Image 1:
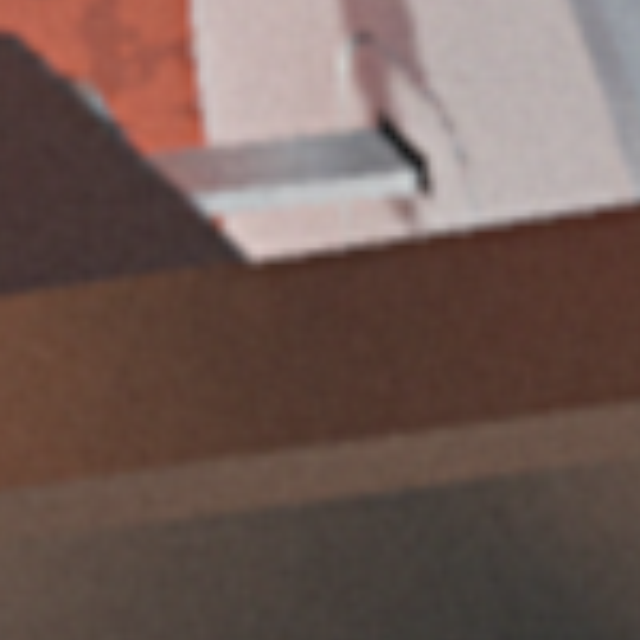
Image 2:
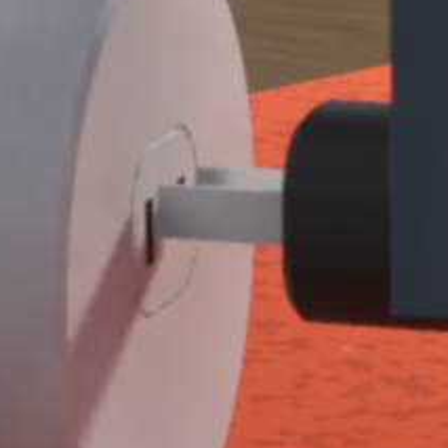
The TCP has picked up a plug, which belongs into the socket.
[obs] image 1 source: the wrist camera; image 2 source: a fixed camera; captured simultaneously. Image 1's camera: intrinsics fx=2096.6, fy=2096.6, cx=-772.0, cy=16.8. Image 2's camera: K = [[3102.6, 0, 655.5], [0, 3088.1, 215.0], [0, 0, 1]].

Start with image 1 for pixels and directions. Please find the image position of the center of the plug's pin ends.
(395, 246)

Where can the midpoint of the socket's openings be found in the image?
(406, 240)

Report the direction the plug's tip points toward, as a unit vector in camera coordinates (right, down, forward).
[0.98, -0.13, -0.15]

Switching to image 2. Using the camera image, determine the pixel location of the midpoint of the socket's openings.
(165, 220)

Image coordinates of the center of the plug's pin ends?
(176, 200)

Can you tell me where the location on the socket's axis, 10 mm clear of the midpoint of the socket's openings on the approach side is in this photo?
(246, 224)

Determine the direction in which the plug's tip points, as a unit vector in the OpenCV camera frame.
[-0.98, -0.06, 0.19]

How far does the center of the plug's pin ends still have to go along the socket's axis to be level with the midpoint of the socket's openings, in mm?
1.8 mm

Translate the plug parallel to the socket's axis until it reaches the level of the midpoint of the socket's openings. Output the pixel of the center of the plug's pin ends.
(161, 199)

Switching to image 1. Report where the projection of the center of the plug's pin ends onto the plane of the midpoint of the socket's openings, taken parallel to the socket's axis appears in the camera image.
(425, 241)

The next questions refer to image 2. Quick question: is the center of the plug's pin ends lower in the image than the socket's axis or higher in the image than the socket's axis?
higher

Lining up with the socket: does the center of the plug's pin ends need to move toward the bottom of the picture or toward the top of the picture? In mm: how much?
2.5 mm down

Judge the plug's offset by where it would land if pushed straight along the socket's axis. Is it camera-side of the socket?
Yes.

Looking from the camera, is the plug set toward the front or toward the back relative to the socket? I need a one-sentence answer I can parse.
It is set toward the front.

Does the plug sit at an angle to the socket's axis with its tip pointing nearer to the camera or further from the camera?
further
